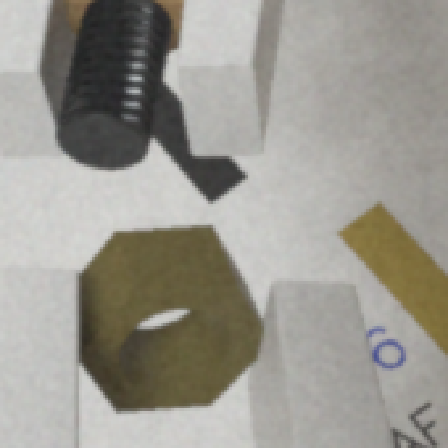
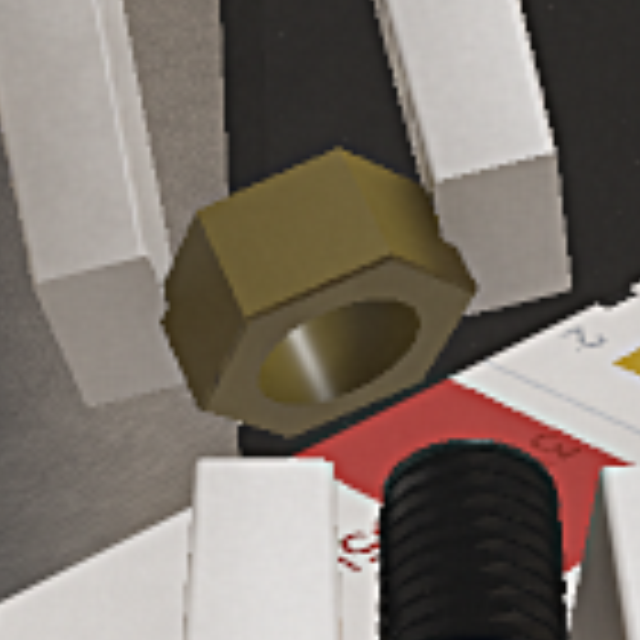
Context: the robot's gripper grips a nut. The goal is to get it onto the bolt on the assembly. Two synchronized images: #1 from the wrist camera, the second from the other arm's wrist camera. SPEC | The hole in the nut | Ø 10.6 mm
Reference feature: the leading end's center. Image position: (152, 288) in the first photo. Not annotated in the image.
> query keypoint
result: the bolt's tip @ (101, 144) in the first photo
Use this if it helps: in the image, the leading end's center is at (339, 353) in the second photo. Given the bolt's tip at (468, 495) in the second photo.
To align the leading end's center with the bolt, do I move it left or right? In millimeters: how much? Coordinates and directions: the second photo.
7 mm right
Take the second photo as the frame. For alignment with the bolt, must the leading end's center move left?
No
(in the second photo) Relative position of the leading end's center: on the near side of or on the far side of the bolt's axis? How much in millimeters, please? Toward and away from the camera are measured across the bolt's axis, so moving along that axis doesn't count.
3 mm to the far side
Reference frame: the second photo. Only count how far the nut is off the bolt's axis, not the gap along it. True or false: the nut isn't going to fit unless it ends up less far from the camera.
True
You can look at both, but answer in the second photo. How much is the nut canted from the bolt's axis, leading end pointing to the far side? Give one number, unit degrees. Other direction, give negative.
16.0
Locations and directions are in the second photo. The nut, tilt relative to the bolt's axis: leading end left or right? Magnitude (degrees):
22.5 deg right
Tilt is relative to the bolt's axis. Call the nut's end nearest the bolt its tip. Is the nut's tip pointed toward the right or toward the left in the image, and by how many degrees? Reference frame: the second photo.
Toward the right, 22.5°
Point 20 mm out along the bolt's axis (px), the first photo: (65, 315)
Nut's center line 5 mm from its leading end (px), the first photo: (165, 324)
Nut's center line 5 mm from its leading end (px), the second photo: (308, 289)
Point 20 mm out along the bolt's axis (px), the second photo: (461, 259)
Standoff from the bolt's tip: 15 mm
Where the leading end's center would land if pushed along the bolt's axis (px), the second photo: (335, 527)
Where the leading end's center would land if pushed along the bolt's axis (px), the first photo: (174, 165)
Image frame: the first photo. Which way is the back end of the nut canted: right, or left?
It's canted right.
